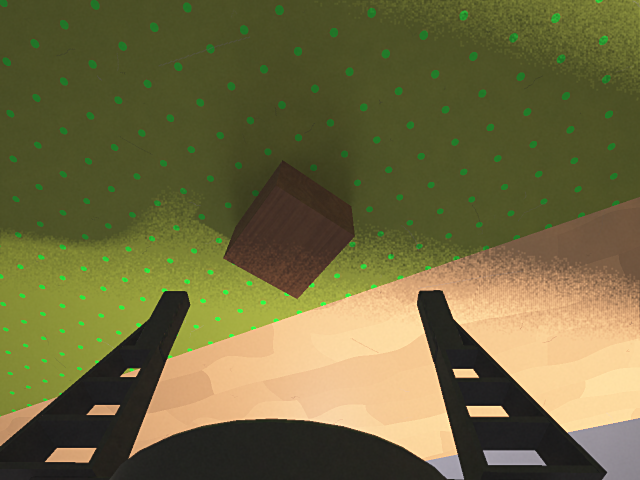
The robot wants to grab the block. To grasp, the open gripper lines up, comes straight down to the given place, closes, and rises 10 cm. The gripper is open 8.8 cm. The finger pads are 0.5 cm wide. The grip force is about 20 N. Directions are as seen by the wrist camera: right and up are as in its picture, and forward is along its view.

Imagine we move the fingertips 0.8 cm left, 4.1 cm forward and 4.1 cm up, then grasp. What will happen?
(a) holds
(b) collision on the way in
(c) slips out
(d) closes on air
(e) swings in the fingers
c

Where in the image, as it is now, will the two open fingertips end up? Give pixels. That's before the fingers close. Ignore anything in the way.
(201, 202) and (380, 201)

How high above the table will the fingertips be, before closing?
0.7 cm

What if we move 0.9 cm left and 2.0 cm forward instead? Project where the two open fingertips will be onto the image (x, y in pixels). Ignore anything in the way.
(183, 291) and (384, 290)

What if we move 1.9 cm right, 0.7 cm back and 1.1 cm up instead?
(234, 270) and (474, 269)

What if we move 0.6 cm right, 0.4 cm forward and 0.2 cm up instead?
(207, 292) and (429, 292)

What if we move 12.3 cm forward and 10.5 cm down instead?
(247, 421) and (373, 421)
